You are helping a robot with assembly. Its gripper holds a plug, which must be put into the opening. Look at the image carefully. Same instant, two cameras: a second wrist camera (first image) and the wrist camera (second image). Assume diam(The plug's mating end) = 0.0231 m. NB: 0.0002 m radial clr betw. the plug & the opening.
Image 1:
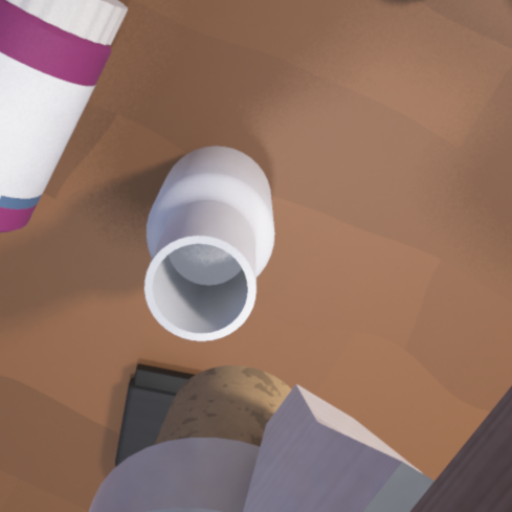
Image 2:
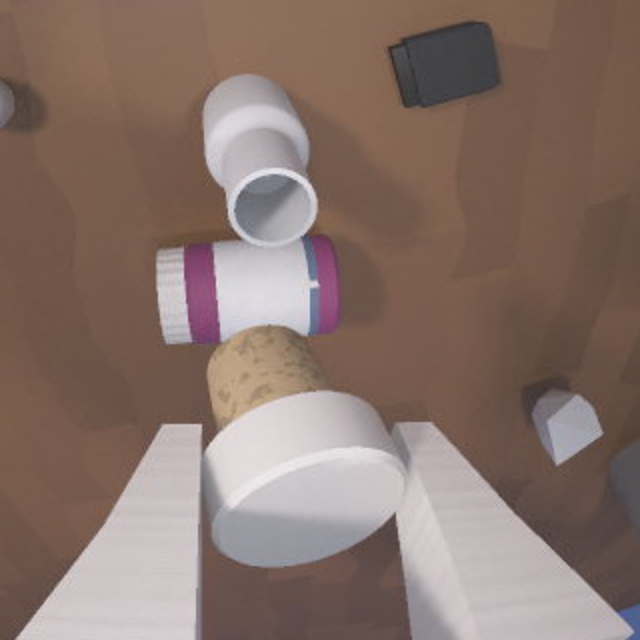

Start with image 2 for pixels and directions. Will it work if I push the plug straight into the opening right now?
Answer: No. Tilt the plug's tail end 9° to the left and 2° toward the viewer, pivoting on its leading end. Move the plug 10.4 mm to the right and 7.5 mm away from the viewer. Then push it straight in.
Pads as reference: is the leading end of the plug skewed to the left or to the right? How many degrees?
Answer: Left, 11°
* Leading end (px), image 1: [238, 424]
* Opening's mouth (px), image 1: [200, 289]
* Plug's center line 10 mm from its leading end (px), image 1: [230, 471]
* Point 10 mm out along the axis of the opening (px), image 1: [197, 304]
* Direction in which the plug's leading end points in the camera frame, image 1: [0.15, -0.38, 0.91]
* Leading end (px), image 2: [259, 366]
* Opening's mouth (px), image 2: [273, 208]
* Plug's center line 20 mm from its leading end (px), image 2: [288, 445]
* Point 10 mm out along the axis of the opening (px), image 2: [277, 224]
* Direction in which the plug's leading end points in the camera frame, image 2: [-0.19, -0.68, 0.70]
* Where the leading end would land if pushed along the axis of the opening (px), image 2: [234, 194]
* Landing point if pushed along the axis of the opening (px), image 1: [244, 262]
